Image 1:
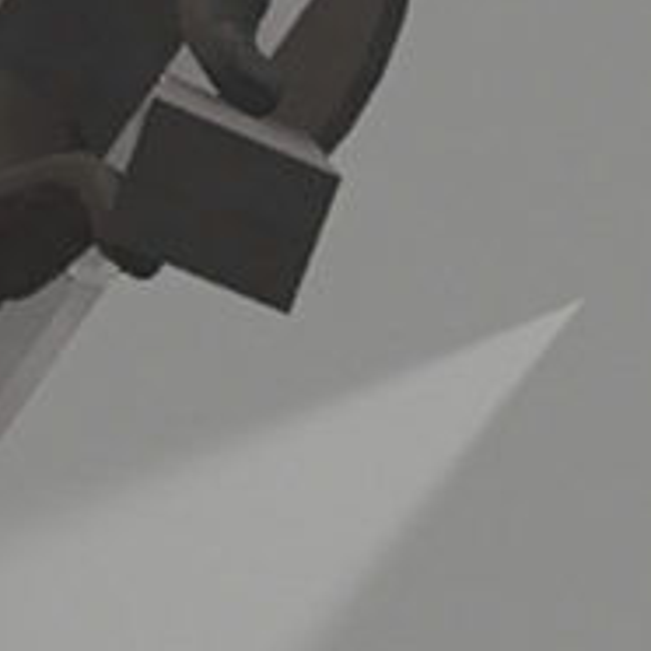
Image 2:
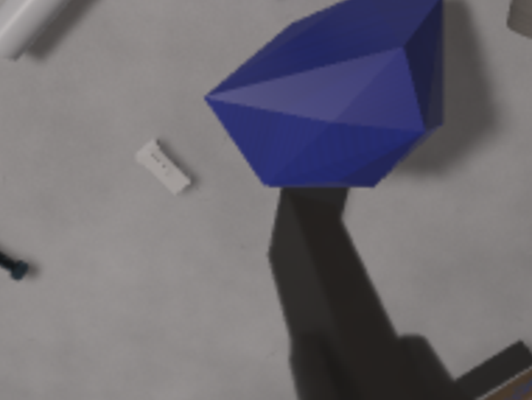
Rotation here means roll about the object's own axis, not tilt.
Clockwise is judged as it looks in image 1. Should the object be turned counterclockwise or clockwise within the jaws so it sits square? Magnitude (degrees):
14° clockwise
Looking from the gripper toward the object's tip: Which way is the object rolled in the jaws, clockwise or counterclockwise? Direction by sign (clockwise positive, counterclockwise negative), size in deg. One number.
+14
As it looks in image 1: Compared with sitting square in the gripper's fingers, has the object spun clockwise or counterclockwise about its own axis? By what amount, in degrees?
14° counterclockwise
